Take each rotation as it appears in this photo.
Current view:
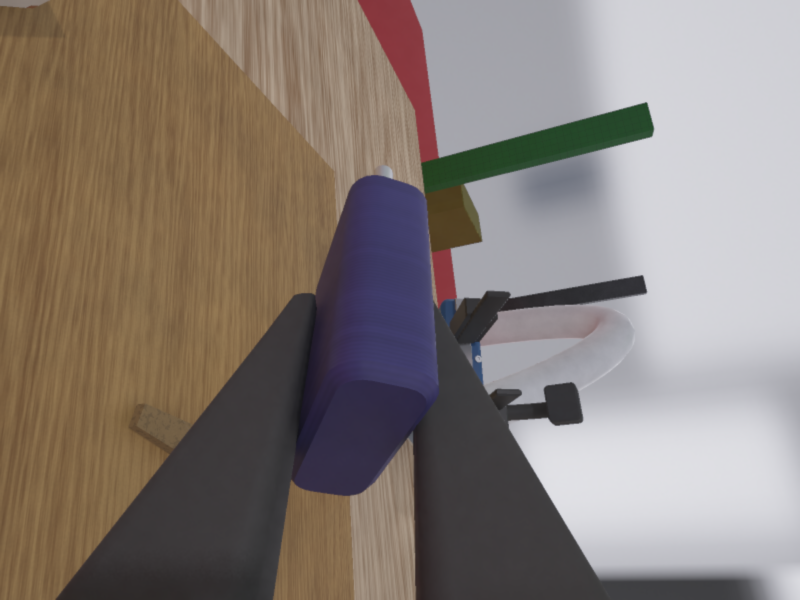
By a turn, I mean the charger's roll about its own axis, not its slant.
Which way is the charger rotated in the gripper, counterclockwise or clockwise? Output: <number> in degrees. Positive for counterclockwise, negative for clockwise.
-18
